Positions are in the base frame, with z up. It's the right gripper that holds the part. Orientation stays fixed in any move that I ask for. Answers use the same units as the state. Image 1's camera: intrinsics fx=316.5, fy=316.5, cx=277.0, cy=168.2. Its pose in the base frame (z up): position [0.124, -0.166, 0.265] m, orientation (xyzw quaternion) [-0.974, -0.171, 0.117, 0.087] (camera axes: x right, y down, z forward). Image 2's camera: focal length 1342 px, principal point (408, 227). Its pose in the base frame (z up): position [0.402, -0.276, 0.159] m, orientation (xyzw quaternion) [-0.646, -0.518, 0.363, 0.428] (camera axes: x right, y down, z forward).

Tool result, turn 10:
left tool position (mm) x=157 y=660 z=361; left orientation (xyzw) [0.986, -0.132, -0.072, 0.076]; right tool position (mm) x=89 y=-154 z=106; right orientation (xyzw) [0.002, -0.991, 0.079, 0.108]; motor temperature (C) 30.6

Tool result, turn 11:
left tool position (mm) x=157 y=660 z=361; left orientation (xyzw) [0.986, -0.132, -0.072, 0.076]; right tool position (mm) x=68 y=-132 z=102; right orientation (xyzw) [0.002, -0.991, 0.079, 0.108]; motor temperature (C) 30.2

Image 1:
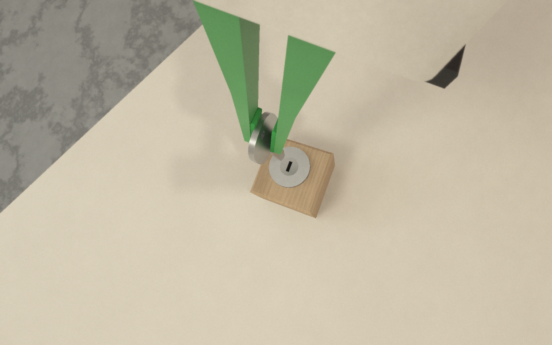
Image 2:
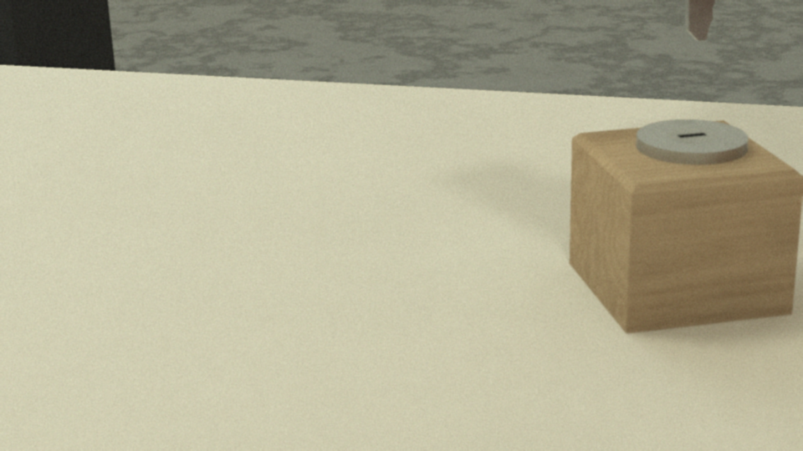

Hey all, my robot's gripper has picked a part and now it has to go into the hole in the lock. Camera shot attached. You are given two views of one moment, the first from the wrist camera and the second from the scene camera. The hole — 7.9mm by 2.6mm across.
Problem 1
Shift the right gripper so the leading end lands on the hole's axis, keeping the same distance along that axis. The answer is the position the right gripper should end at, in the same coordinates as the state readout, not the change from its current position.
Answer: x=68 y=-133 z=102
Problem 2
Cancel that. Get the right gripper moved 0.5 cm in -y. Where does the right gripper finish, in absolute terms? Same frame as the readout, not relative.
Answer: x=68 y=-137 z=102
